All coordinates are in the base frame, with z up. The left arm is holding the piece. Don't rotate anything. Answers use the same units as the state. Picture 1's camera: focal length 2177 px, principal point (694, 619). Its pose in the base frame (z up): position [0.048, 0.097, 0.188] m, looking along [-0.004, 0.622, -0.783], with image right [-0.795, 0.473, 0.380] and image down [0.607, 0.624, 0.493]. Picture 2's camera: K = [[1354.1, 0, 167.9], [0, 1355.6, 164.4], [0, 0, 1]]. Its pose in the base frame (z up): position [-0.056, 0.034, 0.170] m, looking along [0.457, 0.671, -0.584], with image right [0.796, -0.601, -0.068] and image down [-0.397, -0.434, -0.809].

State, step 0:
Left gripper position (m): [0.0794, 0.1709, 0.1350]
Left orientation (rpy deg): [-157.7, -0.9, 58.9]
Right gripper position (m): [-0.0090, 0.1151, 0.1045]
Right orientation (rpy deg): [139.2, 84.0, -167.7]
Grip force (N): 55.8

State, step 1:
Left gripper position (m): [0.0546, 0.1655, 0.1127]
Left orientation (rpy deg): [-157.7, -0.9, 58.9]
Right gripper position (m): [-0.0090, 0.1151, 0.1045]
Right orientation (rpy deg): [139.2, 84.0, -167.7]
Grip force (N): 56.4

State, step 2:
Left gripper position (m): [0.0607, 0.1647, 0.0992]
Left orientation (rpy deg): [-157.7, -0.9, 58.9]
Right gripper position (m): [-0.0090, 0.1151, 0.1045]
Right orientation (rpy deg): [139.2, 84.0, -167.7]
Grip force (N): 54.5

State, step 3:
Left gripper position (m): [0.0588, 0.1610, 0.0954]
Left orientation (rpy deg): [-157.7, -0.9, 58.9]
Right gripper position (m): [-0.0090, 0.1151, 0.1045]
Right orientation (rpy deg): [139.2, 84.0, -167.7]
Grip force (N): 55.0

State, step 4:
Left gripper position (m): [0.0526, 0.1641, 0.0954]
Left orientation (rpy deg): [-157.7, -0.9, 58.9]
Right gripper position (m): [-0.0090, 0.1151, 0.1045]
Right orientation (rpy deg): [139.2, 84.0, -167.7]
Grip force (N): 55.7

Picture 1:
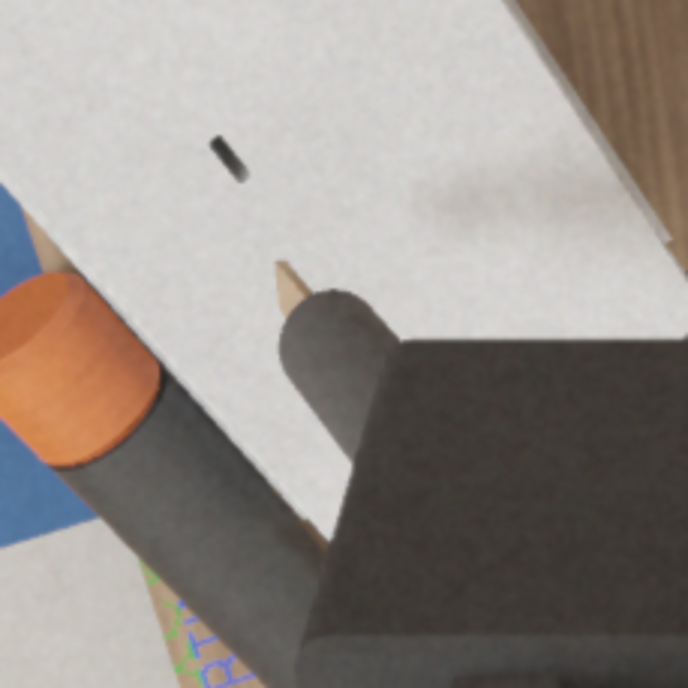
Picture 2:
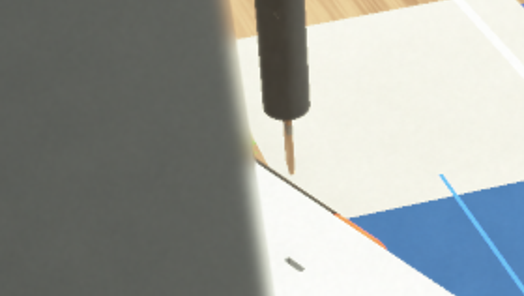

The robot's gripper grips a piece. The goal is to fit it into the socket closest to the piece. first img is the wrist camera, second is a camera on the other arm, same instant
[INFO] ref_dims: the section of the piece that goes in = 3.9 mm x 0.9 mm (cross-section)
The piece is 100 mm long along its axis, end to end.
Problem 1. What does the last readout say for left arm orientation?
[-157.7, -0.9, 58.9]
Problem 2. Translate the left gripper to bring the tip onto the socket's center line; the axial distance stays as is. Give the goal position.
[0.0506, 0.1613, 0.0954]
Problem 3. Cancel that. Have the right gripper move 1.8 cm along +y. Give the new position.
[-0.0090, 0.1331, 0.1045]
